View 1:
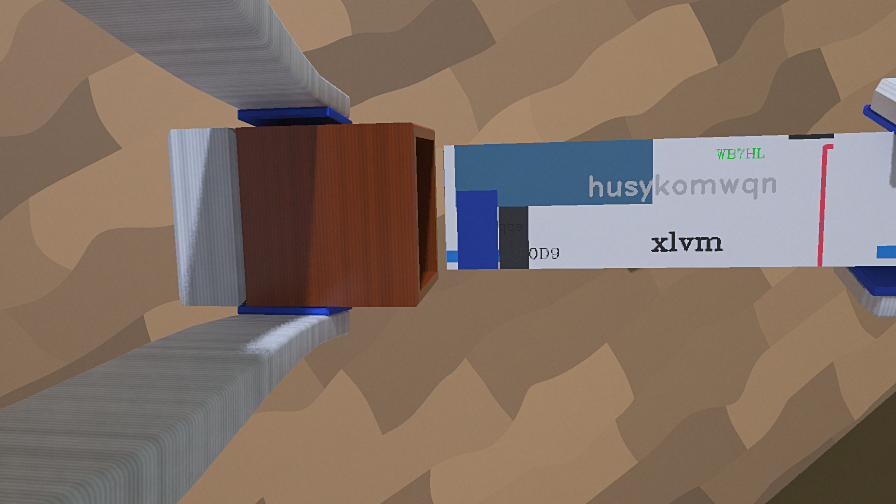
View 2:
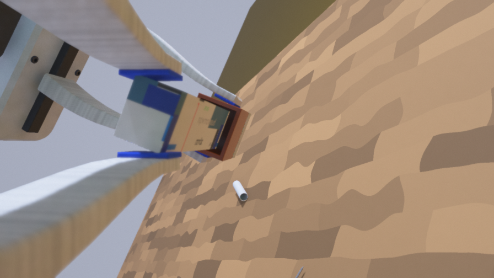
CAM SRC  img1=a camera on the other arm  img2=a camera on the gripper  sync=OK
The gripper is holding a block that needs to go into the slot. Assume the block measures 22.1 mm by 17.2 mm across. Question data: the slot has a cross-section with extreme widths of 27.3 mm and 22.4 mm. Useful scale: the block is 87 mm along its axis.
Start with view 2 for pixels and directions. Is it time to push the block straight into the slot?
Yes. It's lined up and straight, so guide it straight in.
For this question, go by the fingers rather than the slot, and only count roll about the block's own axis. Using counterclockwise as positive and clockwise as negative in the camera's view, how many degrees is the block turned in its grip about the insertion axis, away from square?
-20°
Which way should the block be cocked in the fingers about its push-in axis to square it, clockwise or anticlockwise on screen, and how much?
anticlockwise, 20°
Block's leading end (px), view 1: [450, 205]
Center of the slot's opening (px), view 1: [427, 210]
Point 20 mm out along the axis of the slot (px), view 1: [532, 209]
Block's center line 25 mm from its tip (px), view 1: [583, 202]
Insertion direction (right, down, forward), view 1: [-0.99, 0.01, 0.12]
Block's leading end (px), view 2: [208, 124]
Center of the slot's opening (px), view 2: [210, 126]
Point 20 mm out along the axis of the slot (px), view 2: [201, 125]
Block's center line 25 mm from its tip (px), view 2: [197, 122]
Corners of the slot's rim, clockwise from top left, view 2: [200, 97], [236, 111], [219, 156], [184, 142]
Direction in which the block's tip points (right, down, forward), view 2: [0.13, 0.00, 0.99]
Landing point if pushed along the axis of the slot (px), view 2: [210, 125]
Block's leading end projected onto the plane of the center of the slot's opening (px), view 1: [427, 205]
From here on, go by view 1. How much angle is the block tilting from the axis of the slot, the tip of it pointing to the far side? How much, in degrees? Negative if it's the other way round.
0
